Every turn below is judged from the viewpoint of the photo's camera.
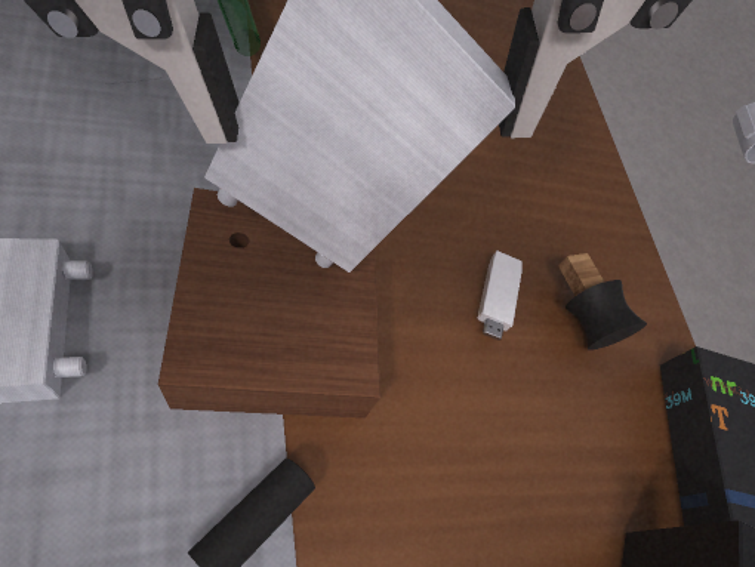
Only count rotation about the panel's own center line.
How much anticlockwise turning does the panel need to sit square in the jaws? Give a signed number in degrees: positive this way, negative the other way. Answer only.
+11.7

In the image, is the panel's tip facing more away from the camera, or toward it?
Away
